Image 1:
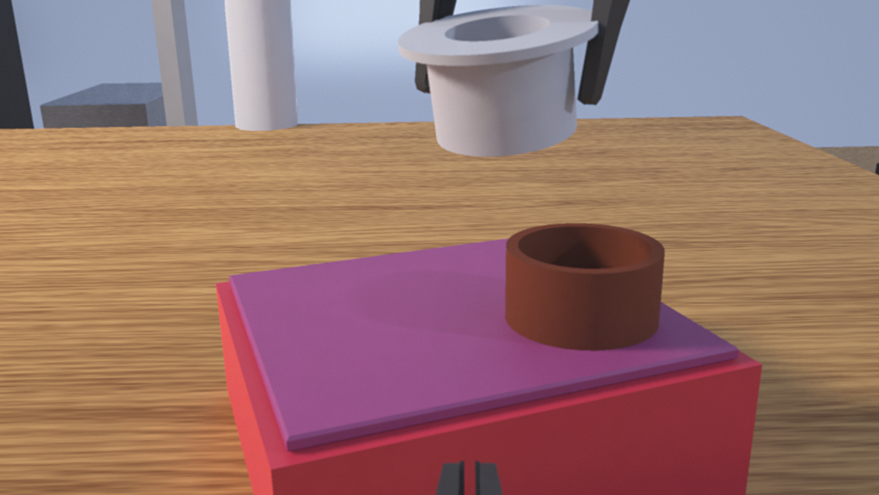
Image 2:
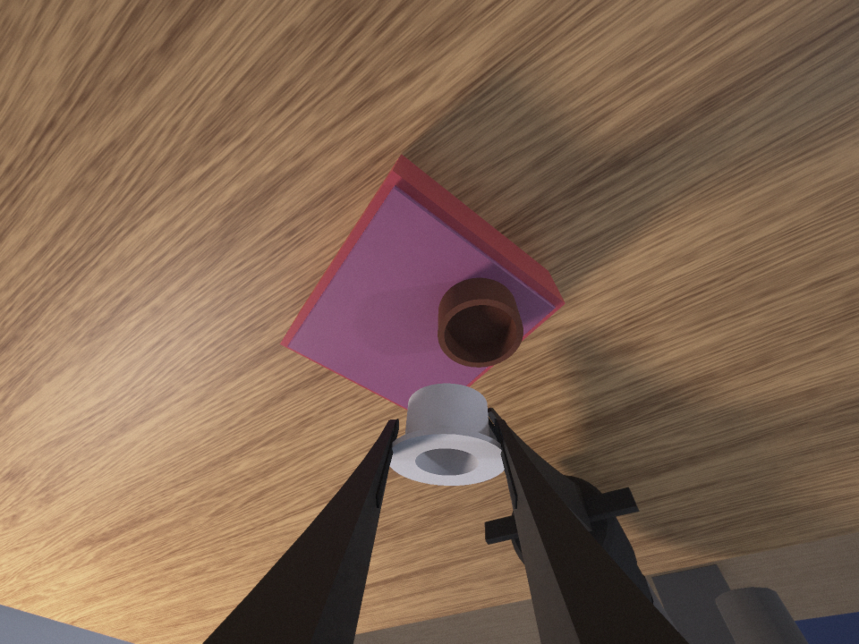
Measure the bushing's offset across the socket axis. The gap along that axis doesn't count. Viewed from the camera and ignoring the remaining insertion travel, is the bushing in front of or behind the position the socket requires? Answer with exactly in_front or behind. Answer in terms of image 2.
behind
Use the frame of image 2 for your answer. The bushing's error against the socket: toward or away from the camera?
Away
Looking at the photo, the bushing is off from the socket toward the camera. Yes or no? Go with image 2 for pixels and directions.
No
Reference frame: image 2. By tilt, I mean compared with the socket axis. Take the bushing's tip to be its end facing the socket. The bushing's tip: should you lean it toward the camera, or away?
away
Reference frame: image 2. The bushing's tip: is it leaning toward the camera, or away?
toward
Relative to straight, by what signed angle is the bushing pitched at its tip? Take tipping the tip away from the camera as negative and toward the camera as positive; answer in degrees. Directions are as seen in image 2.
+10°
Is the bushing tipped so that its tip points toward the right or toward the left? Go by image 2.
Its tip points toward the right.
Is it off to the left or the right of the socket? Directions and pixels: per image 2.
left
